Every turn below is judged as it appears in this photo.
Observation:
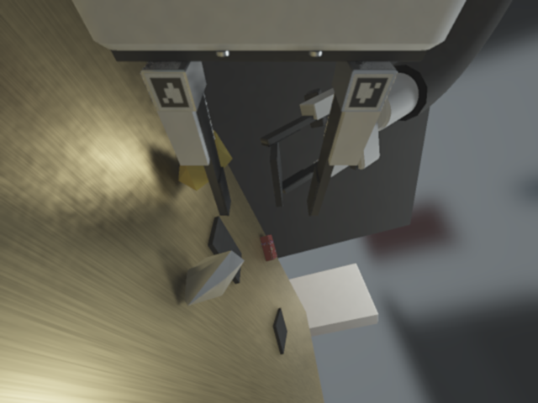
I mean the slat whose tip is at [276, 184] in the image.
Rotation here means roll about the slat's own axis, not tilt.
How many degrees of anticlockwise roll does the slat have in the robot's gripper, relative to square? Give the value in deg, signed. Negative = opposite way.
-11
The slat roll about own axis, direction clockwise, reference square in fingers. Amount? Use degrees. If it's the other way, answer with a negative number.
11
